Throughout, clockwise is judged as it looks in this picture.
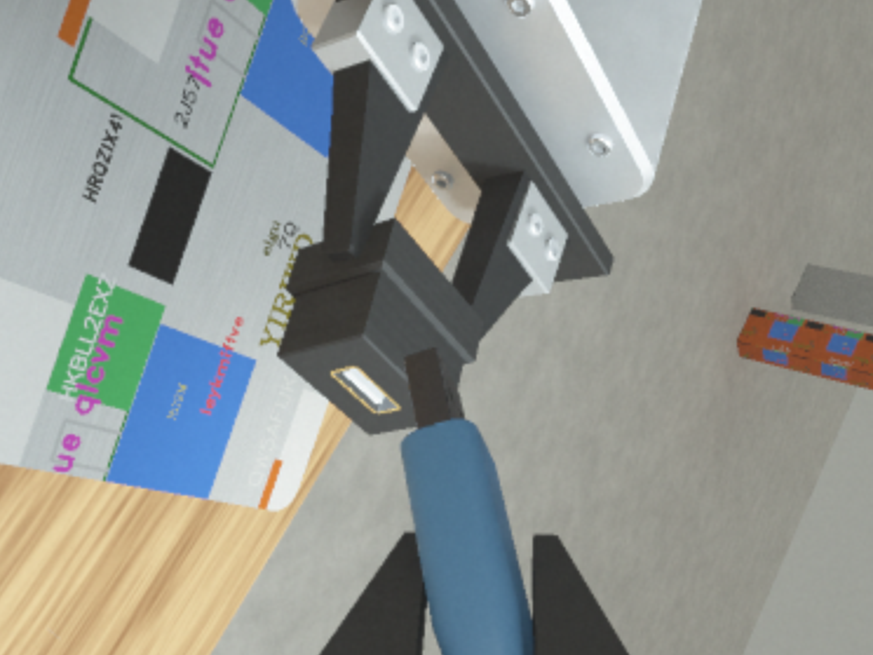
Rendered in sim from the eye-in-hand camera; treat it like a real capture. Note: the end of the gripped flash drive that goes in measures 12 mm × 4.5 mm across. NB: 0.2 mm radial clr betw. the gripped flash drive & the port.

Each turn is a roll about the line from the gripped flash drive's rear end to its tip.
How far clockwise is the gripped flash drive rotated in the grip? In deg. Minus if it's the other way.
-13
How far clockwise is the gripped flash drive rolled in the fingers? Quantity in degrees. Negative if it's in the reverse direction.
-13
